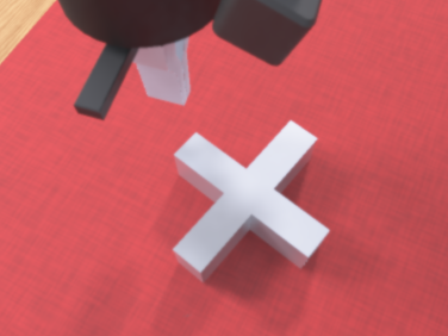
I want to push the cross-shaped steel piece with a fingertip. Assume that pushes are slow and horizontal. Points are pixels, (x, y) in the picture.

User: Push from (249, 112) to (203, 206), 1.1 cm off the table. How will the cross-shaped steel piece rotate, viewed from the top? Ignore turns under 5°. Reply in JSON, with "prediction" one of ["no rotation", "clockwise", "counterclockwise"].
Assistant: {"prediction": "counterclockwise"}
